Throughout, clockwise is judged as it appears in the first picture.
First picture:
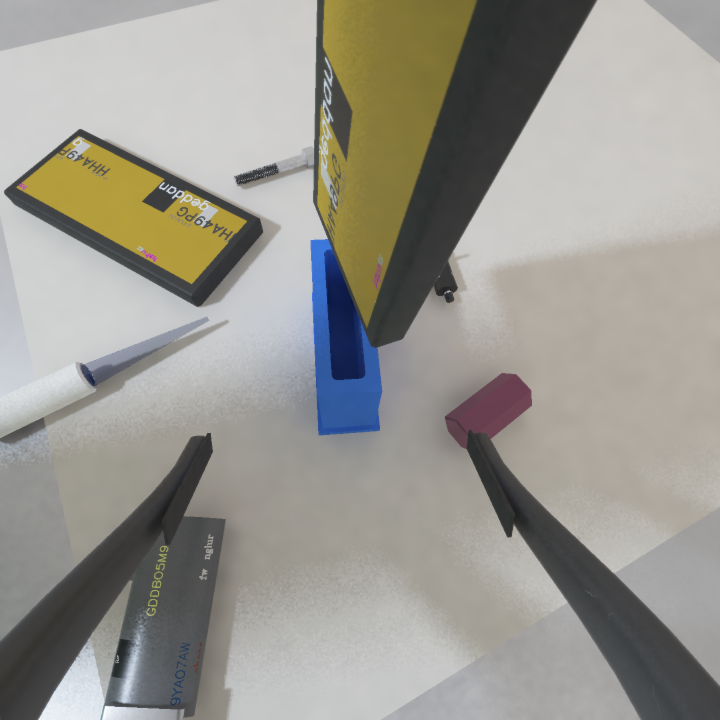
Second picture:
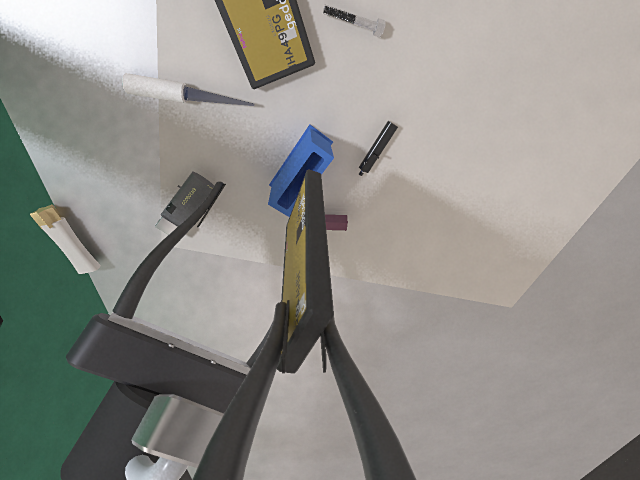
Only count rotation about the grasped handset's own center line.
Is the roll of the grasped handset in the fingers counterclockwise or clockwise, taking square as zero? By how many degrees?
clockwise, 18°
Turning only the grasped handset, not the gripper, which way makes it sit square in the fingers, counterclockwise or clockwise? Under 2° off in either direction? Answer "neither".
counterclockwise
